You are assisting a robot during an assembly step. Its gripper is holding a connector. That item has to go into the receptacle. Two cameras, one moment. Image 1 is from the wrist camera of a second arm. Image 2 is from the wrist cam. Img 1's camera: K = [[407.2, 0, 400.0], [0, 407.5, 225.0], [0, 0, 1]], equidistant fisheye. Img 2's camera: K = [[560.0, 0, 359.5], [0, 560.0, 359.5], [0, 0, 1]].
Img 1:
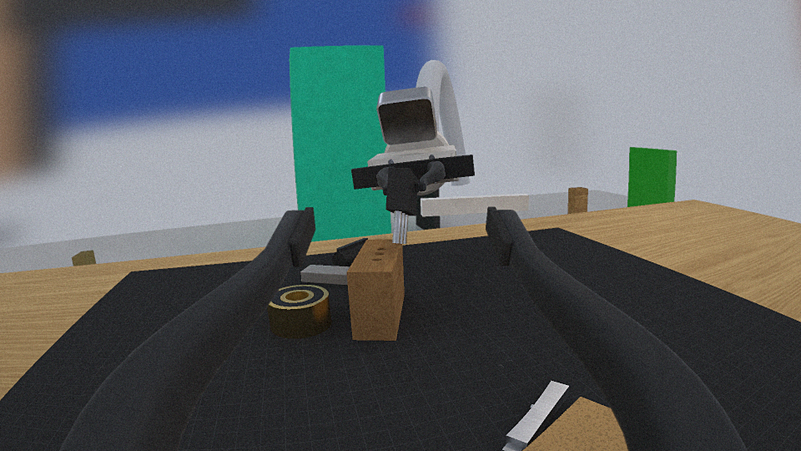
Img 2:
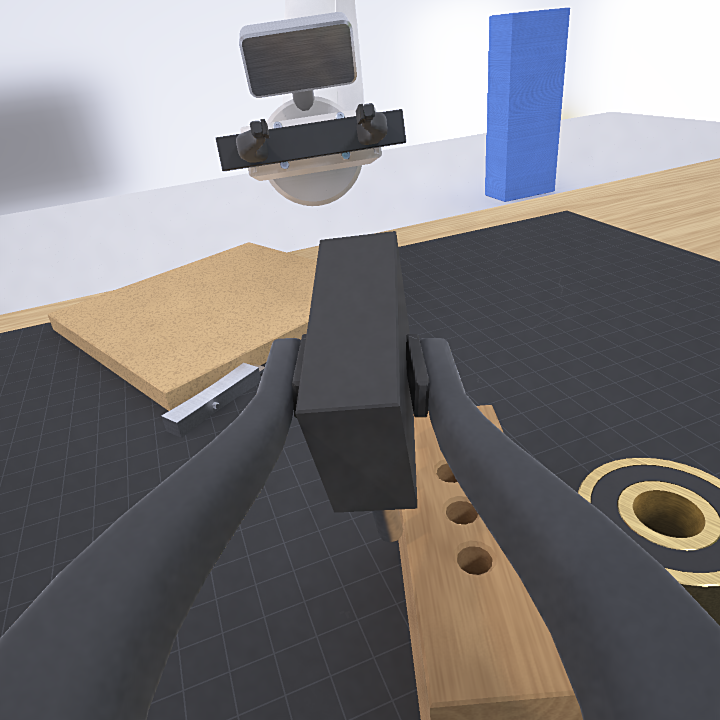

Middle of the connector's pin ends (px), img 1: (399, 243)
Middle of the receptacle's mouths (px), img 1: (379, 253)
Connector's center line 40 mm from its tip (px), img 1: (403, 181)
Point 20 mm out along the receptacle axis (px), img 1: (377, 223)
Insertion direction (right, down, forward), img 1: [0.04, 0.98, 0.22]
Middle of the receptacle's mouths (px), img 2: (461, 509)
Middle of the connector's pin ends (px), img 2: (390, 474)
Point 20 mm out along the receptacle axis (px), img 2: (462, 431)
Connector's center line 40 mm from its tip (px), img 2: (358, 333)
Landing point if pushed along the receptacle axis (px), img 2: (392, 502)
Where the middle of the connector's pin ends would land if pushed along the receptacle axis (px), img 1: (400, 254)
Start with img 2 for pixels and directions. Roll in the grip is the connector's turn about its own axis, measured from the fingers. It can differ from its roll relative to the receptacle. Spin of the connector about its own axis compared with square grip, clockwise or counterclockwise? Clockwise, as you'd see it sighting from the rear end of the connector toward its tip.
Clockwise
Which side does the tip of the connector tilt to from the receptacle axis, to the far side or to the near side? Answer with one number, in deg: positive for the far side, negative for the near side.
16.4
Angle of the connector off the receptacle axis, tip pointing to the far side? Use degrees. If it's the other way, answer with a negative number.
16.4
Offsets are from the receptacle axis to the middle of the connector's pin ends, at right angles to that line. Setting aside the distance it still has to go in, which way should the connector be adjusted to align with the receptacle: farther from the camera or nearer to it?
Nearer
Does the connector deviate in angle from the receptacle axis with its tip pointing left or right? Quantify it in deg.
Right, 3.1 degrees
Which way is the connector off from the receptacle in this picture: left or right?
left
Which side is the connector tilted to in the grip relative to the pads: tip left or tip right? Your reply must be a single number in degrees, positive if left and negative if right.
-9.2
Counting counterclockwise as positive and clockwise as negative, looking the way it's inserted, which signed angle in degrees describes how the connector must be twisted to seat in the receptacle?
6.1°
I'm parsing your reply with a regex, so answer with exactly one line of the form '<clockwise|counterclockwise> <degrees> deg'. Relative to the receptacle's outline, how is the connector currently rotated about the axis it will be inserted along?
clockwise 6.1 deg
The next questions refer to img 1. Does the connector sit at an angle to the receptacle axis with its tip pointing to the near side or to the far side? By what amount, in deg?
Near side, 15.3 degrees
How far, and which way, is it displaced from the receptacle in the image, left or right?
13 mm right
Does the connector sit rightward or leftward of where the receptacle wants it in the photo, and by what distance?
Rightward, 13 mm
